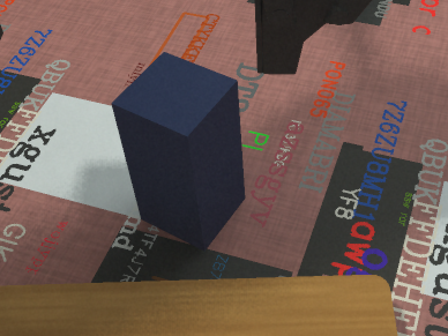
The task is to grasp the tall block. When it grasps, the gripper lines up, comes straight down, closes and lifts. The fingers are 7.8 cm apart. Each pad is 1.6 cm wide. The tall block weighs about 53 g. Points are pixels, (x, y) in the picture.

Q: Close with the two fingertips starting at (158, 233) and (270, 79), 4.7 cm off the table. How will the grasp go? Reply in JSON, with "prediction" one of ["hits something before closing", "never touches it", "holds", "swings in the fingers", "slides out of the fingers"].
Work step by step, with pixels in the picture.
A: Way in: clear.
The fingers overlap it by 1.7 cm from their tips.
Width at the pads: 2.9 cm
Once gripped, the pads press on it head-on.
Weight: about 53 g
Center of mass: (185, 155), 1.4 cm horizontally from the middle of where it's gripped
The pads can hold that.
Answer: {"prediction": "holds"}
